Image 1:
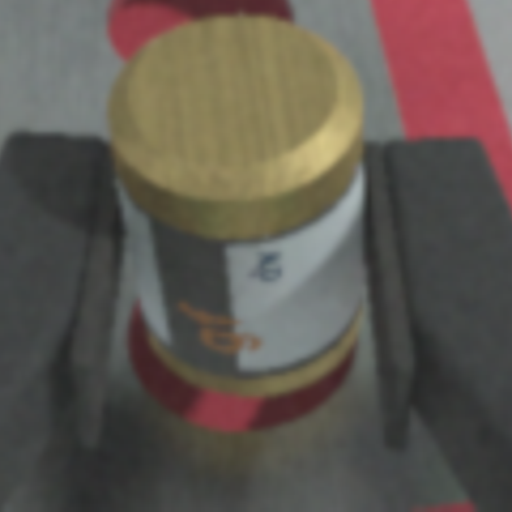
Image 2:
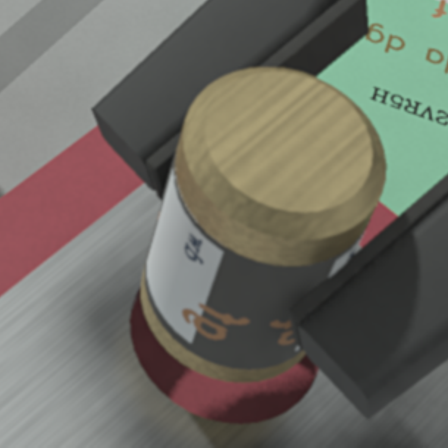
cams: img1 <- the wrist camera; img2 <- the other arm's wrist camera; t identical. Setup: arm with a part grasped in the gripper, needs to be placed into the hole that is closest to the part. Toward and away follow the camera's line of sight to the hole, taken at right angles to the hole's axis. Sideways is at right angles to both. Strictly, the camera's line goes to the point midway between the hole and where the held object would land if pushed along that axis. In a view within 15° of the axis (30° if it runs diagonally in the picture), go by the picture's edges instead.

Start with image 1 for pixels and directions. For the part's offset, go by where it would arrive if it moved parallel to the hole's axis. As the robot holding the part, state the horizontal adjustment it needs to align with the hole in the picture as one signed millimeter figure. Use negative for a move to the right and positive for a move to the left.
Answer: +1 mm
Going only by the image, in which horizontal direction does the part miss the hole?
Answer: Rightward
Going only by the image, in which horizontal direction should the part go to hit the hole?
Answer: Leftward
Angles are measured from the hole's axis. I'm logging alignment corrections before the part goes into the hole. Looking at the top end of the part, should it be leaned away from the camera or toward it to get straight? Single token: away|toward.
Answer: toward
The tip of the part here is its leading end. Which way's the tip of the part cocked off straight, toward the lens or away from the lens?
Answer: Toward
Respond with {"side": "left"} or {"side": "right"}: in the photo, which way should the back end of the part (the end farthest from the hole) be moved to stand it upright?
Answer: {"side": "right"}
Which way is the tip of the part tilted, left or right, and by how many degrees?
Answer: Right, 2 degrees
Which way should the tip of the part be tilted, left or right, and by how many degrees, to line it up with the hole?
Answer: Left, 2 degrees
